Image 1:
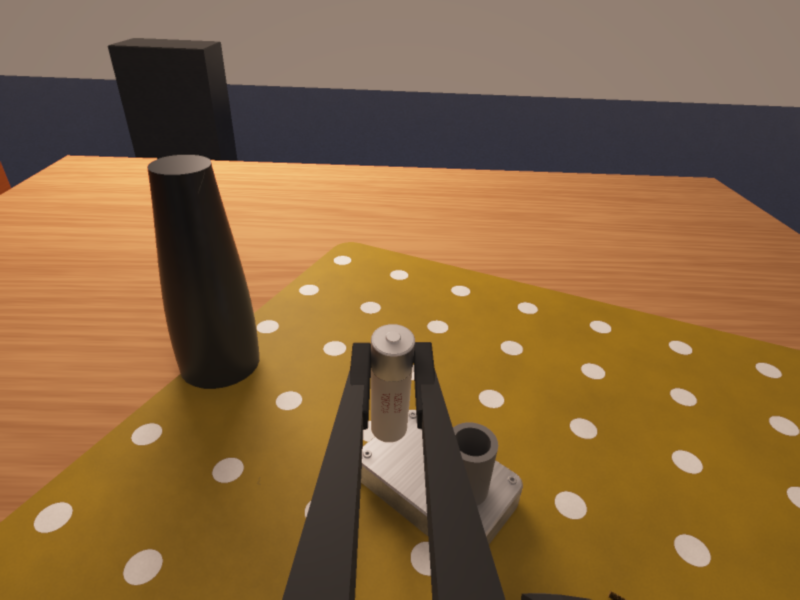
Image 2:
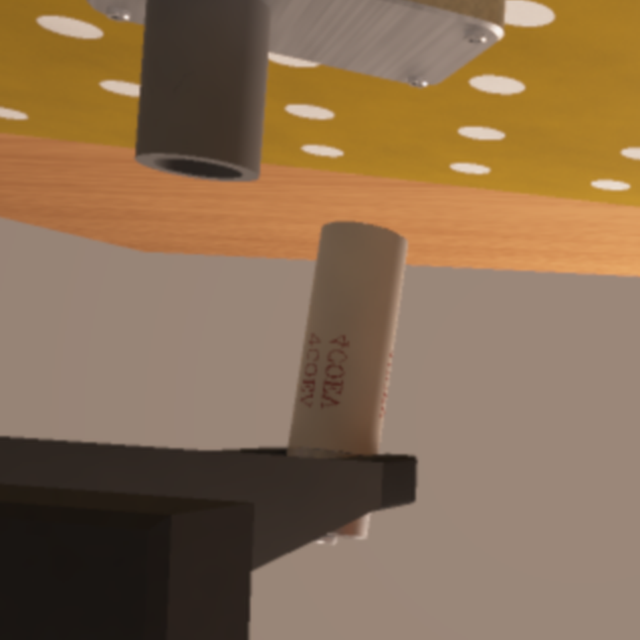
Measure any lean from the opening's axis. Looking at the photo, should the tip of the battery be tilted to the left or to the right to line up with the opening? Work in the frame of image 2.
To the left.

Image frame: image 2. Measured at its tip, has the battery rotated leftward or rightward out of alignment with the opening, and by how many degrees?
Rightward, 4.4°

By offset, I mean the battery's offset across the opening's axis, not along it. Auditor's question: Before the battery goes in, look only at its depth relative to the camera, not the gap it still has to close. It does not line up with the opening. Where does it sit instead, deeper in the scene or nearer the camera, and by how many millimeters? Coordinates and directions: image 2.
Nearer the camera, 20.5 mm

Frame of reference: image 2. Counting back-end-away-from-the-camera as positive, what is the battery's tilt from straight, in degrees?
-7.3 degrees

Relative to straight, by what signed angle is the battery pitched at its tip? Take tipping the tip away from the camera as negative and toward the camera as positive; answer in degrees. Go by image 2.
-7.3°

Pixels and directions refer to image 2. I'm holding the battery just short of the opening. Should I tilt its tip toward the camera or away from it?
Toward the camera.

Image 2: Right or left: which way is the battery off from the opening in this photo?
It's off to the right.
